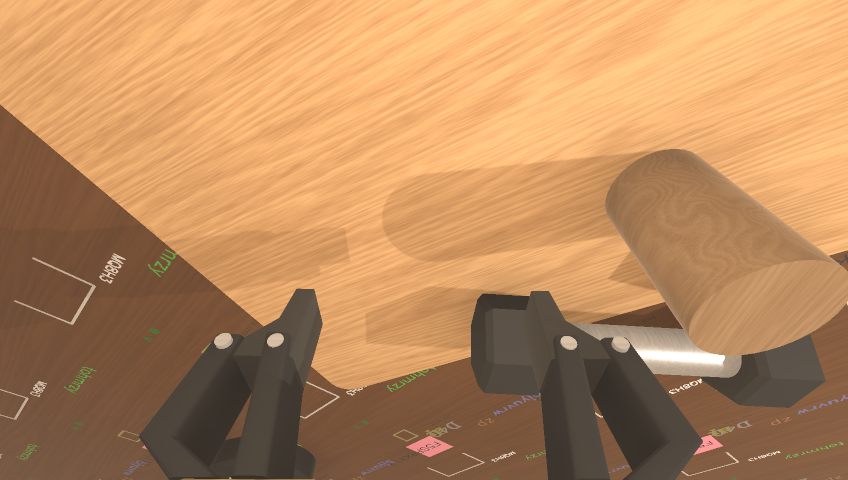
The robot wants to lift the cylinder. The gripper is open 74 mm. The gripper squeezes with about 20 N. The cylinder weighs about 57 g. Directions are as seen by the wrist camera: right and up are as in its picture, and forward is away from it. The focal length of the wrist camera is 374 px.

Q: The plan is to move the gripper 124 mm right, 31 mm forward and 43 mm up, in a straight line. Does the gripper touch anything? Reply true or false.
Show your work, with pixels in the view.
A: Path of the gripper's tip: (422, 308) to (706, 197)
Height above the table: 53 mm to 2 mm
After 22 mm, a finger hits the cylinder at (691, 321).
Answer: true

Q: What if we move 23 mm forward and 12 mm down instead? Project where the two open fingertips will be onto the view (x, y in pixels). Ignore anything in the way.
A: (334, 326) and (512, 328)

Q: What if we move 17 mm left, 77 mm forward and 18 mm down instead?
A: (327, 315) and (459, 316)

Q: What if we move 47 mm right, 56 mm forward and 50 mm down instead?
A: (443, 387) and (589, 388)

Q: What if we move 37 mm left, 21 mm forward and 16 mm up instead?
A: (243, 259) and (422, 261)
